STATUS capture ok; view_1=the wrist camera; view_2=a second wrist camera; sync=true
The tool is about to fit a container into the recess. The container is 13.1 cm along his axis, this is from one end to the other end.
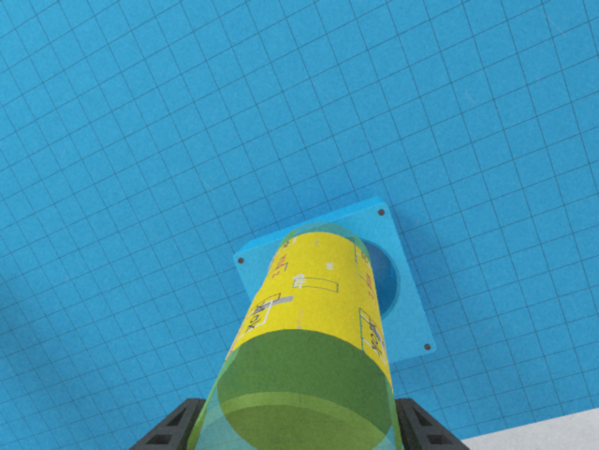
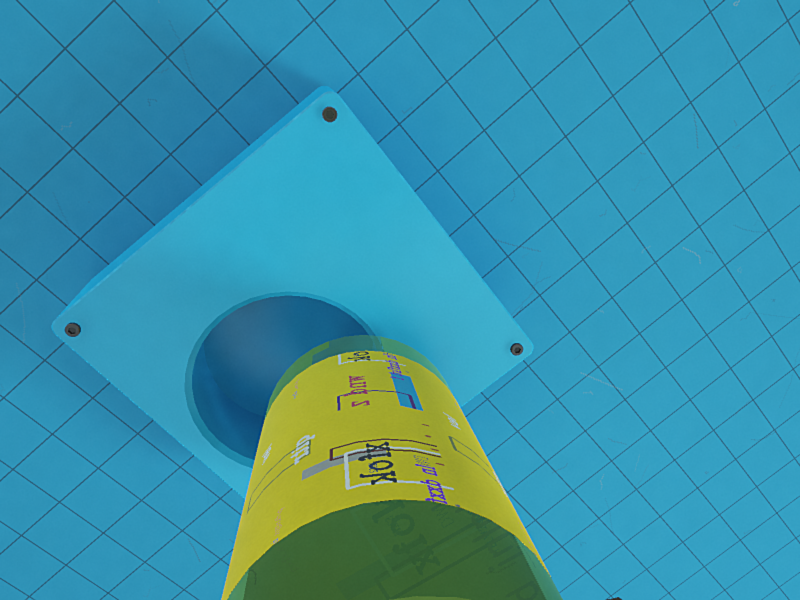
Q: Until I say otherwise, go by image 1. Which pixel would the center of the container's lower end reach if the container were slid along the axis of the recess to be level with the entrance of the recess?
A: [323, 260]

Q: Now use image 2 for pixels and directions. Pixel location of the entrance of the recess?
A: [289, 387]

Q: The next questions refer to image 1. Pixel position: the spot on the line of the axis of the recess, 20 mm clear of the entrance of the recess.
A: [351, 296]

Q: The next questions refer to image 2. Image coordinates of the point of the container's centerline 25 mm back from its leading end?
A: [366, 458]

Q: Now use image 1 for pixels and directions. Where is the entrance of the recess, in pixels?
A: [350, 284]

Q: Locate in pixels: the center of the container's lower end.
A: [322, 265]

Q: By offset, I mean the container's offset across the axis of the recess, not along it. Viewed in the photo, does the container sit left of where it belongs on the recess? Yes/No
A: Yes

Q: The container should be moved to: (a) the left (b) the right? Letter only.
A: b

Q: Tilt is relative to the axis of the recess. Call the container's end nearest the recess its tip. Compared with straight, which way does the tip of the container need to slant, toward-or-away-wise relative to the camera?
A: Away from the camera

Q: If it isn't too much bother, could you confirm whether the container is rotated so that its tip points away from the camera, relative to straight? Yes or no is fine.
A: No

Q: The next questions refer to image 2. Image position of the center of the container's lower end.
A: [361, 425]

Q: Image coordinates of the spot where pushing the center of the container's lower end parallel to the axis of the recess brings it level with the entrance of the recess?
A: [358, 408]

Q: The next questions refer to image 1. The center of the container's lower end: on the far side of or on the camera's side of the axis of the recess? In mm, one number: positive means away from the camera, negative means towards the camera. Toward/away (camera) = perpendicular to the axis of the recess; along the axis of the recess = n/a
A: -16

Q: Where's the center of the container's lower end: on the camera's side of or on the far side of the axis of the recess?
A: Camera's side

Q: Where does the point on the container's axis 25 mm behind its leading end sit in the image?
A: [319, 285]

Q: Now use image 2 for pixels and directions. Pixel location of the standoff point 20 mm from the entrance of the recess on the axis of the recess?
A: [289, 417]

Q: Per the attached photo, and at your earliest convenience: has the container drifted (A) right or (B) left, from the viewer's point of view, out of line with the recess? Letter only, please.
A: A

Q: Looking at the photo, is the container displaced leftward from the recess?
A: No
